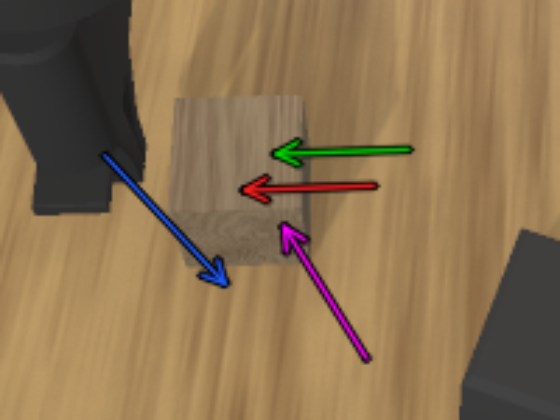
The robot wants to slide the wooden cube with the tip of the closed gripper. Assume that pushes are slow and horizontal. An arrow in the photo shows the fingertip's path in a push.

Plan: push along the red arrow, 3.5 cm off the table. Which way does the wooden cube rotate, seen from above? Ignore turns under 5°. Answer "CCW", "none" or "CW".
CW

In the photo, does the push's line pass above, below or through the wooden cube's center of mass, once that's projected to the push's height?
Below it

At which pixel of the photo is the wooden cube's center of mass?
(243, 182)

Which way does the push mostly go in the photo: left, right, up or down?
left

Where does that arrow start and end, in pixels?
From (374, 185) to (244, 190)
